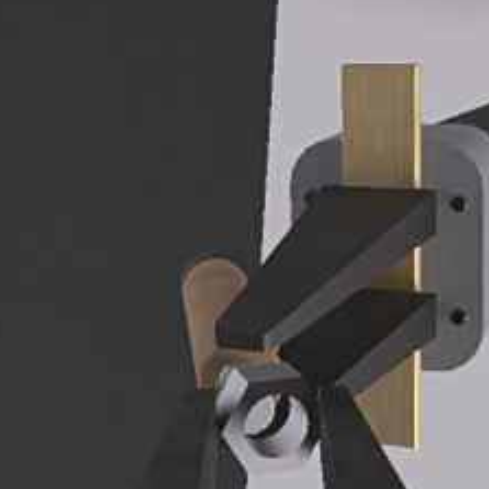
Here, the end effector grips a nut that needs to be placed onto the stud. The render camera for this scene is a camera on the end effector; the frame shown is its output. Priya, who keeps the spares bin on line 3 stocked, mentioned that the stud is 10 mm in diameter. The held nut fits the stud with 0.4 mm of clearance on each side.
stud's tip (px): [249, 410]
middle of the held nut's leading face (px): [261, 408]
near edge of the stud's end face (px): [242, 387]
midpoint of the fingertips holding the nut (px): [267, 418]
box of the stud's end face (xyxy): [224, 386, 273, 434]
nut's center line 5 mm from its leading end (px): [269, 419]
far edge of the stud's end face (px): [255, 433]
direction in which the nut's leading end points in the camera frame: [-0.28, -0.12, 0.95]
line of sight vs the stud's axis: 22°
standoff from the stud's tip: 20.0 mm
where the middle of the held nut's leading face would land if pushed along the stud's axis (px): [249, 370]
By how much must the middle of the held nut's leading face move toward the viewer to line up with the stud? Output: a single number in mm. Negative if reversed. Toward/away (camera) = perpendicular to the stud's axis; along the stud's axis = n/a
-7.8
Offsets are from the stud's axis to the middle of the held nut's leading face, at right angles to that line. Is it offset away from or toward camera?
Toward
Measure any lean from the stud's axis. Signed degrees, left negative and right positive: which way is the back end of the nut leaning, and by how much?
+10°
